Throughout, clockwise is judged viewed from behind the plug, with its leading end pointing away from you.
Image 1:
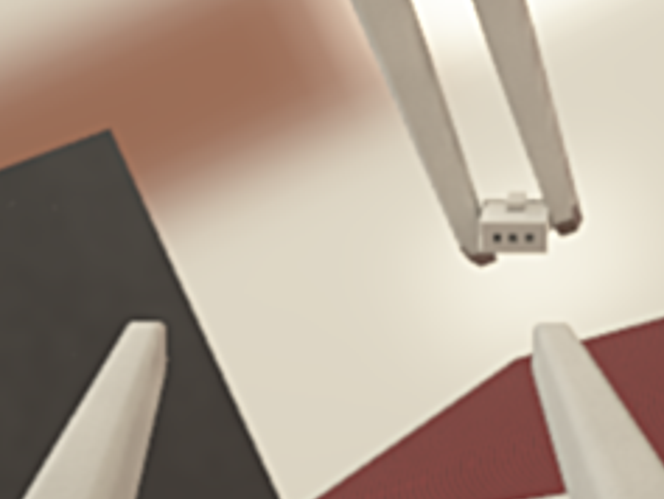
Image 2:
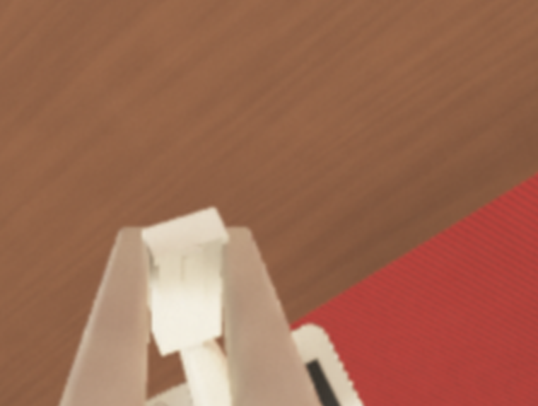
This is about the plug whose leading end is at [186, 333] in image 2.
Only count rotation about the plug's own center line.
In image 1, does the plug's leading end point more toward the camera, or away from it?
toward
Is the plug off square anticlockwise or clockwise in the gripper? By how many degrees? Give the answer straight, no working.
anticlockwise, 20 degrees
